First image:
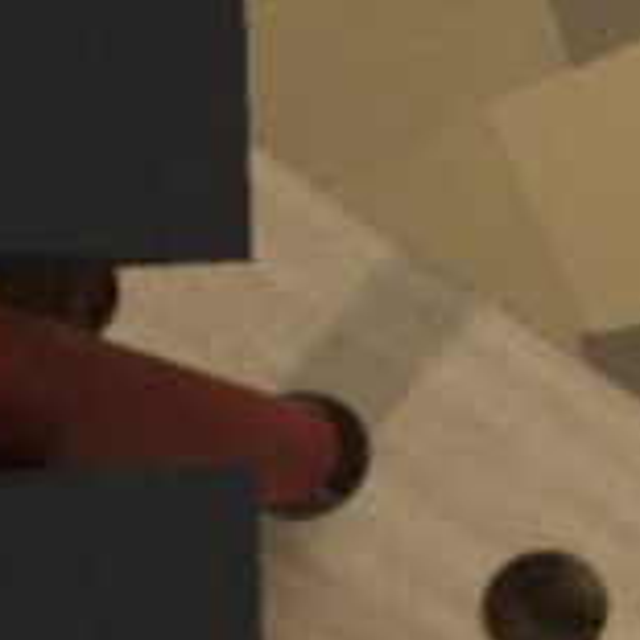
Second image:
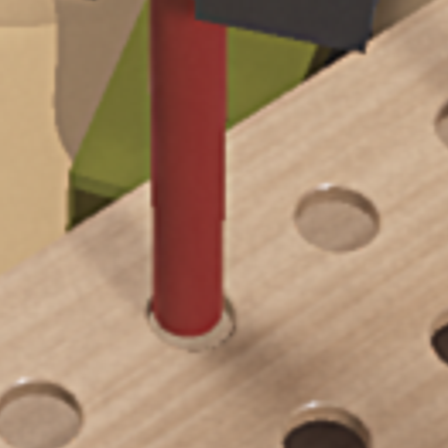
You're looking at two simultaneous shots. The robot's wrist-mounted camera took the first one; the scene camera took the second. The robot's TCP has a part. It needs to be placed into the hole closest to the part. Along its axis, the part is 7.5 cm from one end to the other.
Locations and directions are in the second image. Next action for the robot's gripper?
Tilt the part's back end 4° right, pivoting on its tip. Move the part 0.7 mm to the far side. Then guide it straight in.
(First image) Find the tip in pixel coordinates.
(285, 451)
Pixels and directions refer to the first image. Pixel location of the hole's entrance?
(302, 455)
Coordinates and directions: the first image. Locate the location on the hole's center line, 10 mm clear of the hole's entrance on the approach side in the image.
(269, 459)
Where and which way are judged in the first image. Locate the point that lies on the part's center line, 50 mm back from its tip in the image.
(26, 397)
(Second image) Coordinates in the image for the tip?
(188, 310)
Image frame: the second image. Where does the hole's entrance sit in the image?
(191, 313)
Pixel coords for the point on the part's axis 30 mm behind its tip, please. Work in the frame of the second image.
(188, 79)
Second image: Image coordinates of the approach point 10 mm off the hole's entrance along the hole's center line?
(199, 243)
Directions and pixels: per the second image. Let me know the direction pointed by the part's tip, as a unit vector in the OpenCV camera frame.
[0.06, 0.56, 0.83]
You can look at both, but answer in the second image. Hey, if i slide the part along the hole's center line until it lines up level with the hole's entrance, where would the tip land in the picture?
(187, 319)
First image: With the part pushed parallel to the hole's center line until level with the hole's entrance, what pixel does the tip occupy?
(289, 451)
